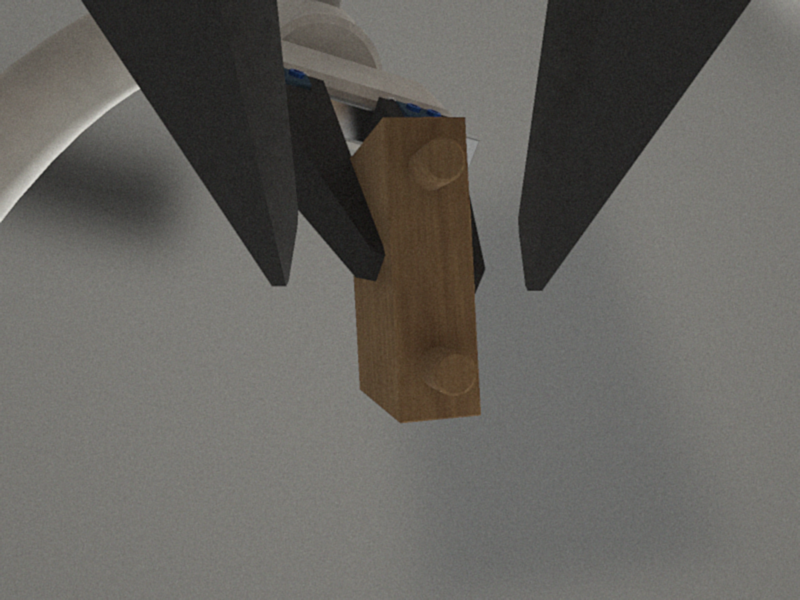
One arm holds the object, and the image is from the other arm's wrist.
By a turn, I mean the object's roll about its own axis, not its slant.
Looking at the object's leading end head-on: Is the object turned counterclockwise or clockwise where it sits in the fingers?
counterclockwise

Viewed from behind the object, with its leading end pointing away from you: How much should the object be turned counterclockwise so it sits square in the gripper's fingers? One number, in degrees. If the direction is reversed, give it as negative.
+14
